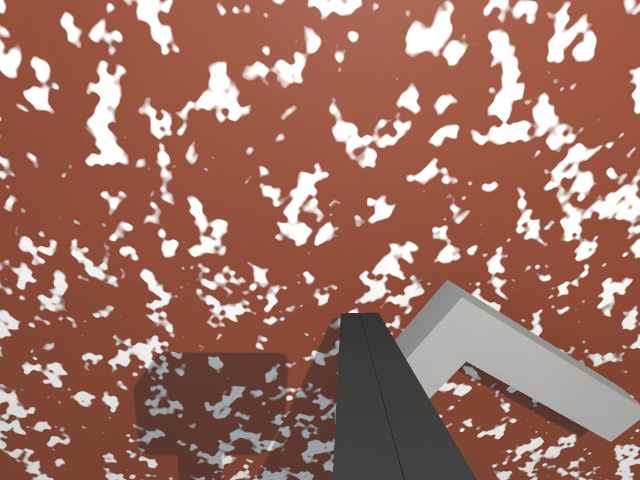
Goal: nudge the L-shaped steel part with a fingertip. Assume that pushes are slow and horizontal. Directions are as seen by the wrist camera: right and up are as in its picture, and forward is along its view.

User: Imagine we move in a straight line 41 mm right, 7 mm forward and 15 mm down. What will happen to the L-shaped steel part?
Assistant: It slides along with almost no turn.

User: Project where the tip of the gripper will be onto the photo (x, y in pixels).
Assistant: (454, 354)

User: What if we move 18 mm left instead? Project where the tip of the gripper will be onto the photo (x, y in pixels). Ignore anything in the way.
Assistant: (312, 321)

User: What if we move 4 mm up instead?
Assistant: (358, 310)

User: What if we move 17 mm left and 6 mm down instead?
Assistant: (314, 337)

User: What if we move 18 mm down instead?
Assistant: (358, 368)

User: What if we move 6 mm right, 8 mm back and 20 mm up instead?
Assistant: (378, 272)
